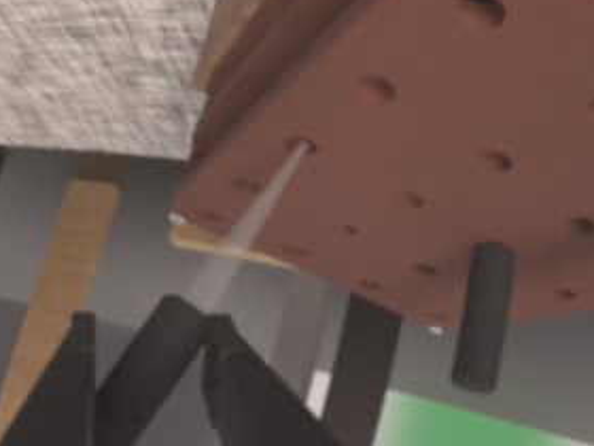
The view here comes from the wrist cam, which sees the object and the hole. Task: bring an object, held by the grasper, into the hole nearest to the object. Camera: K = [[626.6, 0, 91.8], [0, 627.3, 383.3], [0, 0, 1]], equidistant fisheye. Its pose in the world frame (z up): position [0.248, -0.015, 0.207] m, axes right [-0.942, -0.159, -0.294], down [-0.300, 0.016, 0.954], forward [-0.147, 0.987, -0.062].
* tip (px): (304, 143)
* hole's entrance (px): (300, 146)
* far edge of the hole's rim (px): (298, 154)
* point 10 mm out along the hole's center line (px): (293, 177)
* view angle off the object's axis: 60°
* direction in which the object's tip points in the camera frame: [0.58, -0.82, 0.02]
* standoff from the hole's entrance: 1.4 mm
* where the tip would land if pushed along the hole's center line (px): (305, 139)
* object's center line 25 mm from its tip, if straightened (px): (285, 228)

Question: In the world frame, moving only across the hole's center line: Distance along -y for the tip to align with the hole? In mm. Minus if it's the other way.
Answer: -4.3

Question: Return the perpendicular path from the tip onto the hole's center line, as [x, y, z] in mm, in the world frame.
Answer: [-0.7, 4.3, 0.0]

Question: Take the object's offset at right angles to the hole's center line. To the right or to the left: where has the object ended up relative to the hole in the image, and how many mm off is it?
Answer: To the right, 0.9 mm

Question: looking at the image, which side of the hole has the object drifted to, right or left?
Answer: right

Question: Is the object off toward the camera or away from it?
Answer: toward

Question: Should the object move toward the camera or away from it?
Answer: away

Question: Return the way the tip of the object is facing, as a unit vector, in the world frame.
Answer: [-0.30, -0.09, -0.95]

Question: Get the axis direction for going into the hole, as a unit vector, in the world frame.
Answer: [0.00, 0.00, -1.00]

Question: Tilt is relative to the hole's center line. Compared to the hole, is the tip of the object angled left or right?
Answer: Right.
